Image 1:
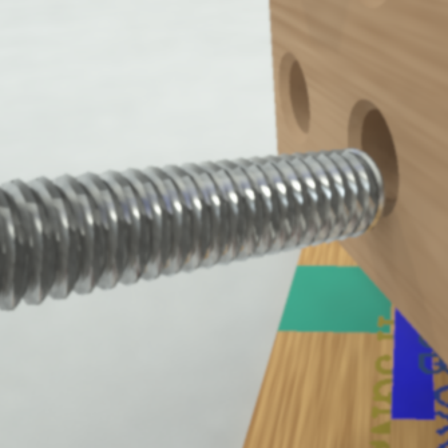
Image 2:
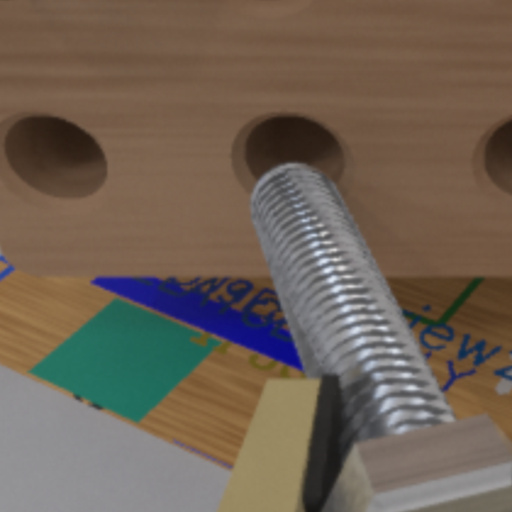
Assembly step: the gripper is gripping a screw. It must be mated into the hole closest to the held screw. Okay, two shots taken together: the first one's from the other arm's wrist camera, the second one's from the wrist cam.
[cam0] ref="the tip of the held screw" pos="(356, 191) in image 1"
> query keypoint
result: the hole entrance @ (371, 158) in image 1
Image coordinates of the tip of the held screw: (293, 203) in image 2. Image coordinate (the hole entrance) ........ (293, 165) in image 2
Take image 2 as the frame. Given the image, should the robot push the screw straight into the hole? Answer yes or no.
No. Swing the screw's back end 14° left and 18° to the far side, pivoting on its tip. Shift the screw 1.5 mm left and 5.8 mm to the near side. Then slide it straight in.
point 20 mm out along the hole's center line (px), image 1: (263, 178)
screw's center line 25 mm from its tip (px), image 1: (241, 208)
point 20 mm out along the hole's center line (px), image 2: (276, 236)
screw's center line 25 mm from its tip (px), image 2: (320, 264)
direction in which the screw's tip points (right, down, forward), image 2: [-0.32, -0.53, 0.79]
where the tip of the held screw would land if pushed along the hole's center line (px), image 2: (296, 193)
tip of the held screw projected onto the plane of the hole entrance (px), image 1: (371, 188)
